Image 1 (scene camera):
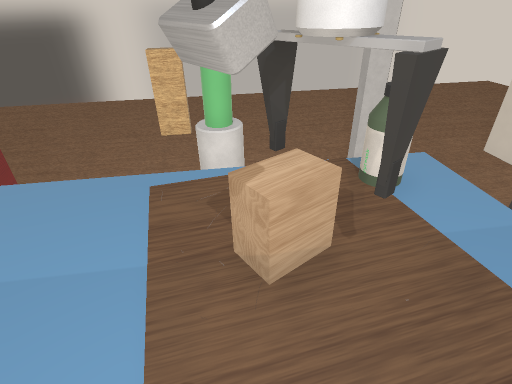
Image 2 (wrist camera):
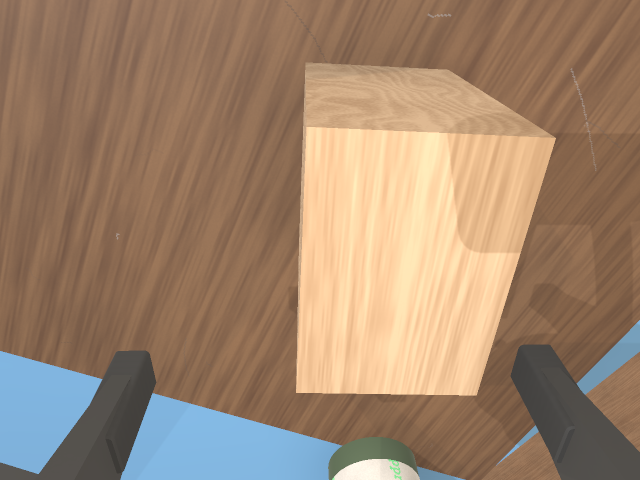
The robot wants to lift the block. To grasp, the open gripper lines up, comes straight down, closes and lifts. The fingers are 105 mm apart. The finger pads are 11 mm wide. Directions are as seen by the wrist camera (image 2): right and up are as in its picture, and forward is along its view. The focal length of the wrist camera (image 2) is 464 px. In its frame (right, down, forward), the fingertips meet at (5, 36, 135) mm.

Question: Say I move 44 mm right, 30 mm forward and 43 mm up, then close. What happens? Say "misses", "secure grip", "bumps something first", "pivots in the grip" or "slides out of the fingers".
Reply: bumps something first
